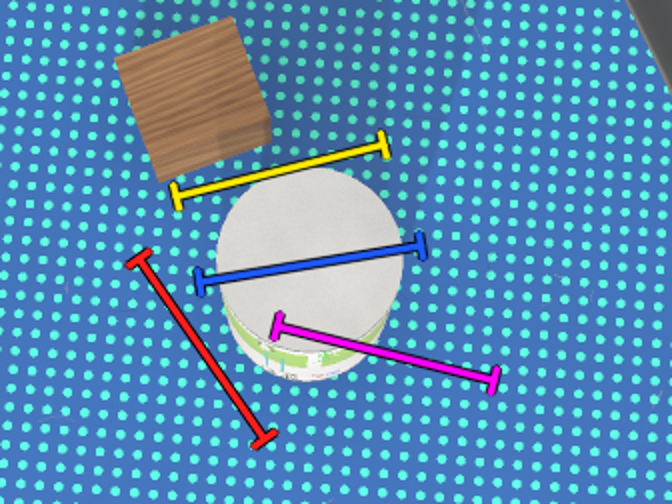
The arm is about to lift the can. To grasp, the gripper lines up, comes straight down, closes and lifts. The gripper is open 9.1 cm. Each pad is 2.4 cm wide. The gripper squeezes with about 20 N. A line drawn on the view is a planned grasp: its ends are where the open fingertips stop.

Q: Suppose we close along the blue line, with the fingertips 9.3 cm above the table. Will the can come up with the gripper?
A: Yes
